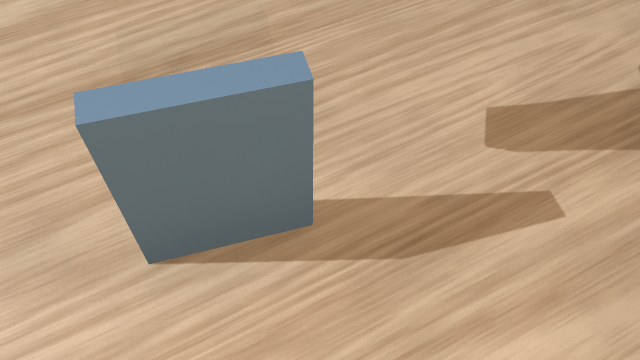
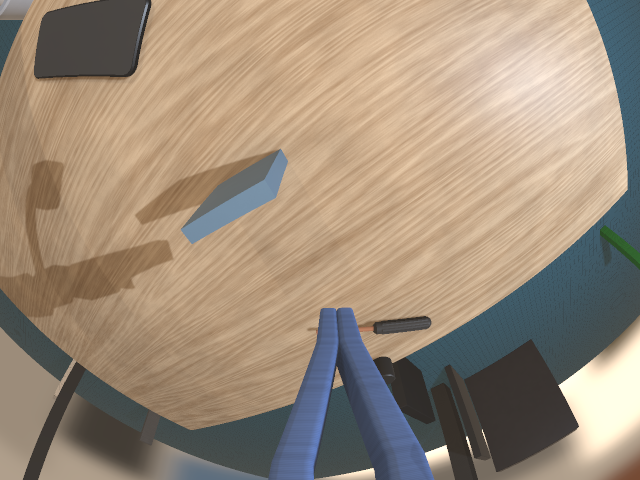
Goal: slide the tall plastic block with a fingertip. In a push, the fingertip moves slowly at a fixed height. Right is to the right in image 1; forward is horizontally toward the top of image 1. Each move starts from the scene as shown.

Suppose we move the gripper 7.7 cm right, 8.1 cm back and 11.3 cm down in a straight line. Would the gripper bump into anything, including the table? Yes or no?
Yes

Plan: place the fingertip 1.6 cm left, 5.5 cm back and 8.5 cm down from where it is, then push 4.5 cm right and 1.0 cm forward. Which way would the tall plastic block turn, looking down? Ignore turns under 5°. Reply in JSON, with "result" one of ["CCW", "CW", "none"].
{"result": "none"}

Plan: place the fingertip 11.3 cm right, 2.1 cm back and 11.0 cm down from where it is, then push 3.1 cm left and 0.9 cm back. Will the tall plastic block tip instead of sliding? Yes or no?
No

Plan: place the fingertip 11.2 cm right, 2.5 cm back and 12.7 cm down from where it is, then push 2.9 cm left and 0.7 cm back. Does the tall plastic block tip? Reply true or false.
false
